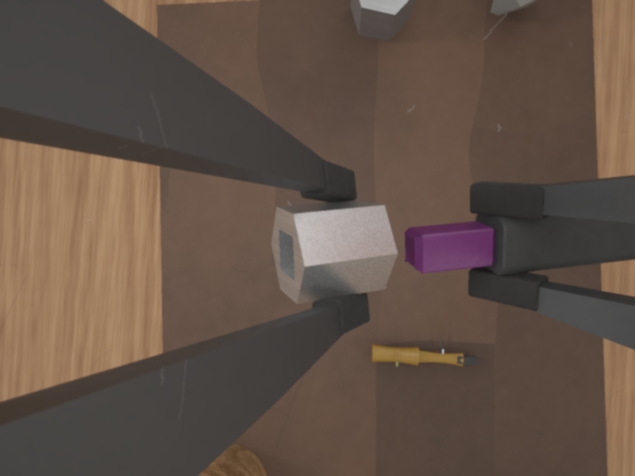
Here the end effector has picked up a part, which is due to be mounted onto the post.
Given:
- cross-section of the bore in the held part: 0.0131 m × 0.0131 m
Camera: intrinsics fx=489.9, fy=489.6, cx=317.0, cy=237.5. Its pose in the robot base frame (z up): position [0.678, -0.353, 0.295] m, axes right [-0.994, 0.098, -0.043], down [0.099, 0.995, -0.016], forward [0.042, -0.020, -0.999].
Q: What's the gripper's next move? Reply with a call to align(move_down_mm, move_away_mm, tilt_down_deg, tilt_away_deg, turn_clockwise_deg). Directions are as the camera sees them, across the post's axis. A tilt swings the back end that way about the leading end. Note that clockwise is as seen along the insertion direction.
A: align(3.6, -0.8, -2, 12, 0)
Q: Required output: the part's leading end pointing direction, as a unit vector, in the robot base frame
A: [-0.91, -0.03, -0.41]
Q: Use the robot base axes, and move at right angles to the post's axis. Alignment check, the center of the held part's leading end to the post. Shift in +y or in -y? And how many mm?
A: +y, 3.6 mm
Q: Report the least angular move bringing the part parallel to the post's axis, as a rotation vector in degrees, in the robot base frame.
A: [0, 12, -1]
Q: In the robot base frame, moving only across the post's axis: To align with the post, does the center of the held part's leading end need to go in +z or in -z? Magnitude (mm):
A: +z, 0.9 mm
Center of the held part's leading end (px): (373, 242)
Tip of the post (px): (409, 250)
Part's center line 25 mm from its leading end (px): (300, 252)
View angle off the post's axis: 70°
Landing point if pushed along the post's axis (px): (407, 239)
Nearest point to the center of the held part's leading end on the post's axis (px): (375, 254)
